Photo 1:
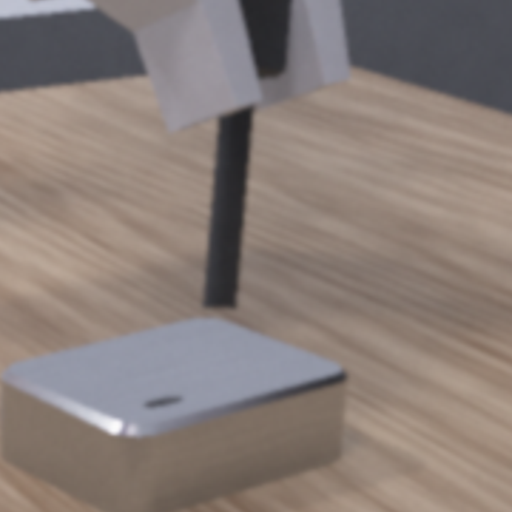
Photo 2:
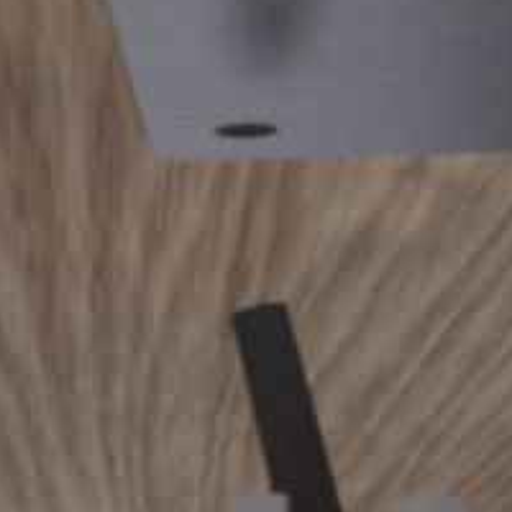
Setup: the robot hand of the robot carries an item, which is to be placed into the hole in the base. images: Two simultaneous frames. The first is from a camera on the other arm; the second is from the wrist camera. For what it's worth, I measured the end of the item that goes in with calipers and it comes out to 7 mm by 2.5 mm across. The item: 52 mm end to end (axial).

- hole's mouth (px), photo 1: (163, 401)
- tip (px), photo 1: (219, 308)
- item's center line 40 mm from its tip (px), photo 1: (242, 47)
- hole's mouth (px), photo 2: (246, 130)
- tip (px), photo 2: (258, 309)
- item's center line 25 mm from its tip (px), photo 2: (304, 492)
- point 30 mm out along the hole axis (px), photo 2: (242, 364)
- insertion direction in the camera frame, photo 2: [-0.04, -0.88, 0.48]
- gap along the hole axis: 18.9 mm
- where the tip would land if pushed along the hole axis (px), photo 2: (259, 176)
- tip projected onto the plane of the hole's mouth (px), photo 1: (212, 420)
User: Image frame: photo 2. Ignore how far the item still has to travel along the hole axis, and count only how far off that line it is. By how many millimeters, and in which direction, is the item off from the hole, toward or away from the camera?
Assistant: 11.1 mm away from the camera
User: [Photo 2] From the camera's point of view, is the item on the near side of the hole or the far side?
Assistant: The far side.
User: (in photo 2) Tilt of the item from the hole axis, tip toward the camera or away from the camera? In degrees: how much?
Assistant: away, 13 deg
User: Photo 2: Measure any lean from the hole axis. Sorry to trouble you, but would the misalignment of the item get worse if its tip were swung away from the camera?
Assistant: Yes
